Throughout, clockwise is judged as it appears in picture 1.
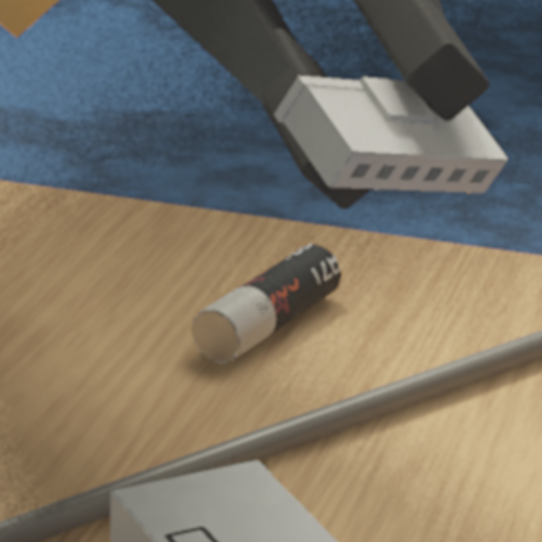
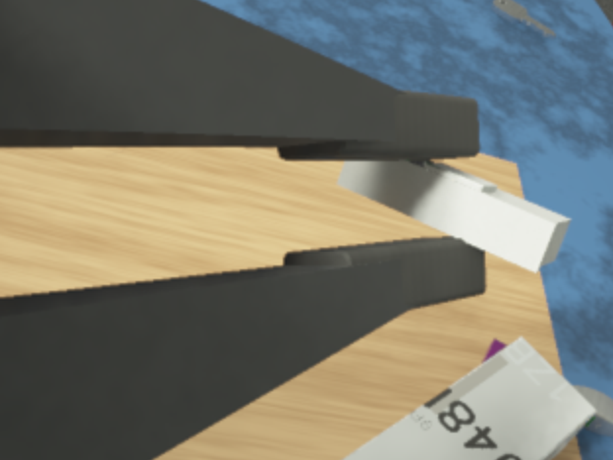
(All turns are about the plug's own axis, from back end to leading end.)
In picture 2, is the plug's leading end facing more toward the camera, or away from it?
away
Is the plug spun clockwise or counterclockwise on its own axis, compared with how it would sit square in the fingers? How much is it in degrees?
counterclockwise, 25 degrees
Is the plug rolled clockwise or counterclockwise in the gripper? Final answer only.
counterclockwise
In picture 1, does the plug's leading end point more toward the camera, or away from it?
toward
